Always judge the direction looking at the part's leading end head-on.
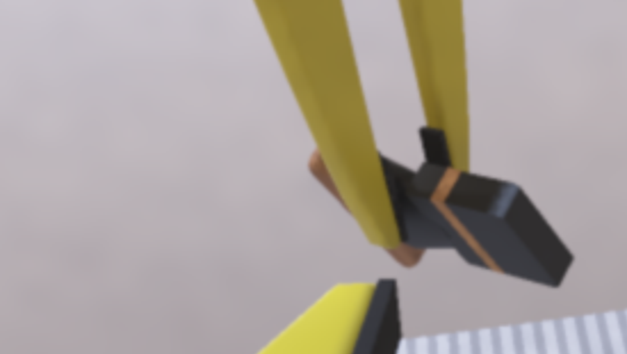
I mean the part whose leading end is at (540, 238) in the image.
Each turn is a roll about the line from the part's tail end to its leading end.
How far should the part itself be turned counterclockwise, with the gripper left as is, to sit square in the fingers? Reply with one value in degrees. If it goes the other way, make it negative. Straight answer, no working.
-28
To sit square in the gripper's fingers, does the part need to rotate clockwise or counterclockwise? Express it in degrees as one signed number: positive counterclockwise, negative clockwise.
-28
